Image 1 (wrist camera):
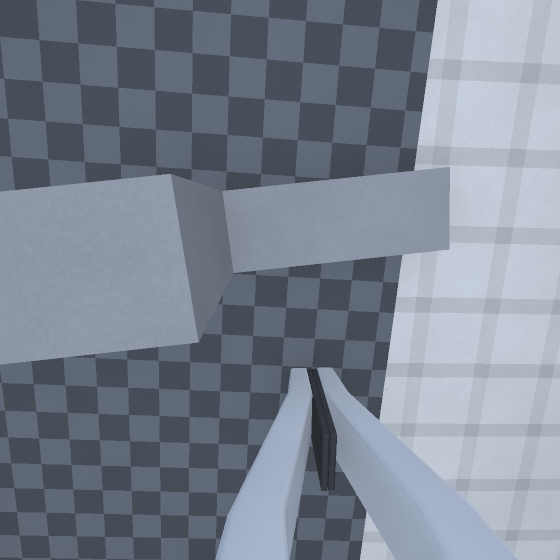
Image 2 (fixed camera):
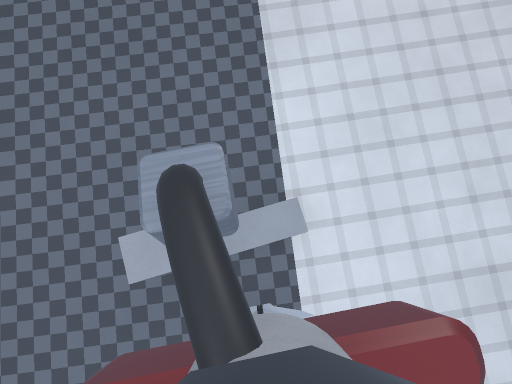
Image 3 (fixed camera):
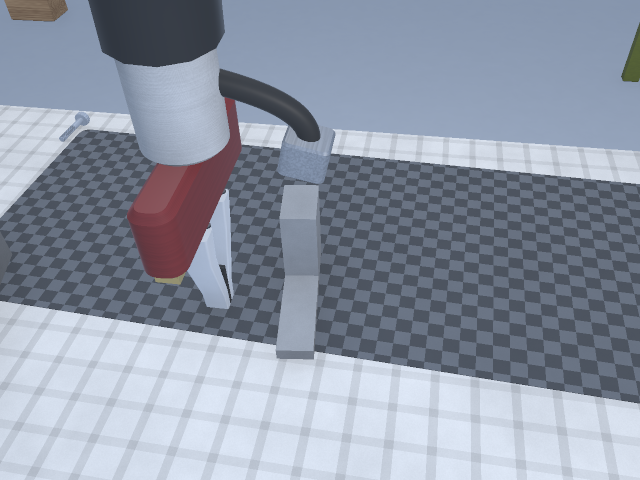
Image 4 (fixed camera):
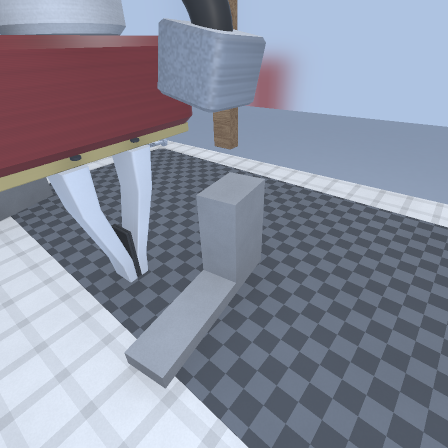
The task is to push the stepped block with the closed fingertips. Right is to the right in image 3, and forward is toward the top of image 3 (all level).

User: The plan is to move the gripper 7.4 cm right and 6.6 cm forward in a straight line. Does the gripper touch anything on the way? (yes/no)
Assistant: yes
